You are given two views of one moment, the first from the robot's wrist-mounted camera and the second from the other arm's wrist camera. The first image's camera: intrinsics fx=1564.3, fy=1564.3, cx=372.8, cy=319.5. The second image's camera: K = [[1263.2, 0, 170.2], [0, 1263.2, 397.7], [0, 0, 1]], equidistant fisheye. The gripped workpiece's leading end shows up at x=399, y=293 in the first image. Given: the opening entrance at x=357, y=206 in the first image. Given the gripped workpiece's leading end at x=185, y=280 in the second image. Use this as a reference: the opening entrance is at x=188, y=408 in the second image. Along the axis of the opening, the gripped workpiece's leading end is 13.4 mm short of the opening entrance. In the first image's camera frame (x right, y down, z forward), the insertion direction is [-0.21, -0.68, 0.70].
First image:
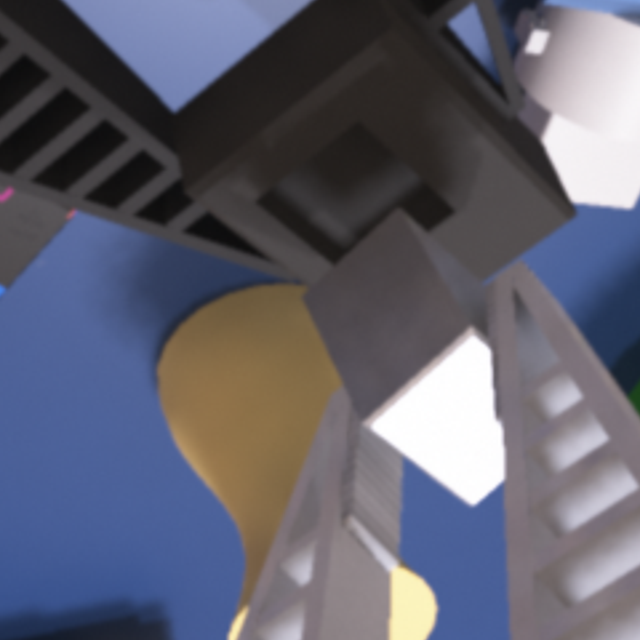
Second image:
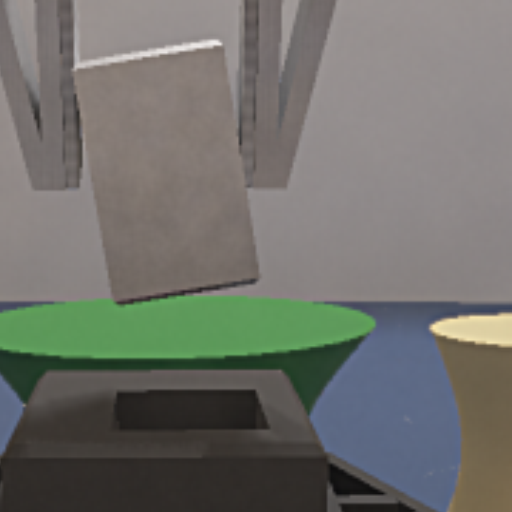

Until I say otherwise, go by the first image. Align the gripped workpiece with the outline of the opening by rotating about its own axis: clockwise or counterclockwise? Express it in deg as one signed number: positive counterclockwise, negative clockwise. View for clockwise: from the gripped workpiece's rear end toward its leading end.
0
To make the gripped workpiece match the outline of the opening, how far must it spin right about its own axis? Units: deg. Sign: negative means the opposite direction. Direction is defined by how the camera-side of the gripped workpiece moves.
0
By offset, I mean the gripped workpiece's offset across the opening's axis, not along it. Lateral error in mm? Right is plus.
1 mm
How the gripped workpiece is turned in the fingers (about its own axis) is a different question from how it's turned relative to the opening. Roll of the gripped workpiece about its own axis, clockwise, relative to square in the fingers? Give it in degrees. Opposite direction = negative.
0
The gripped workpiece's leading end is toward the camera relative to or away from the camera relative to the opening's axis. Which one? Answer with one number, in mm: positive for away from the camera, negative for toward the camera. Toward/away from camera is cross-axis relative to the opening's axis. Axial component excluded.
3
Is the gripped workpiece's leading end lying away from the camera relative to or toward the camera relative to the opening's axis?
away
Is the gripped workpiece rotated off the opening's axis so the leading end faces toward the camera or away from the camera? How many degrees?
away, 7°
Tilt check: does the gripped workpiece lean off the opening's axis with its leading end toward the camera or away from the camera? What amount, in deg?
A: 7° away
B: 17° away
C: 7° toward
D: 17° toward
A
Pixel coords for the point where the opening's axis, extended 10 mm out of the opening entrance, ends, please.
x=375, y=261
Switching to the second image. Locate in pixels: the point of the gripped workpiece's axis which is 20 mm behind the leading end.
x=154, y=95
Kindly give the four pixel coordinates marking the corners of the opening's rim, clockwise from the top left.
x=116, y=390, x=255, y=389, x=270, y=429, x=109, y=430
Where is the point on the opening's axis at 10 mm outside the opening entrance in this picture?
x=187, y=315
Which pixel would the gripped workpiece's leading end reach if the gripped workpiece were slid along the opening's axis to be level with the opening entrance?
x=185, y=402
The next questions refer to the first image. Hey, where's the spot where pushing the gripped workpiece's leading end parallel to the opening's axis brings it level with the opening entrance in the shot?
x=374, y=218
